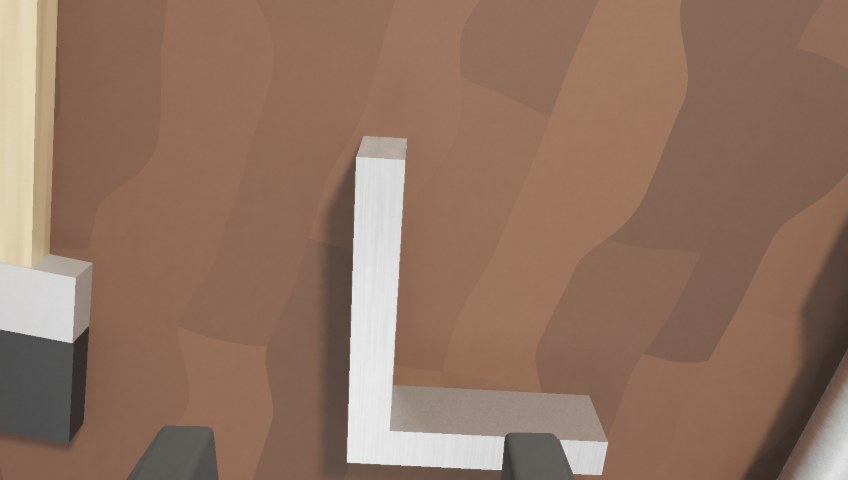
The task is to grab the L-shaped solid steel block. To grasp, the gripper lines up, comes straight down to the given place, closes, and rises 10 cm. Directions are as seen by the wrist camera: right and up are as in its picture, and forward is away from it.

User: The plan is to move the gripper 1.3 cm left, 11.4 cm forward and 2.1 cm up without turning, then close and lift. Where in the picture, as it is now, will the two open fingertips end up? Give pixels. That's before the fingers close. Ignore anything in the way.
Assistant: [282, 295] and [427, 299]

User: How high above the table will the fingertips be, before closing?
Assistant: 1.2 cm

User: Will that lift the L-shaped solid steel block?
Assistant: Yes
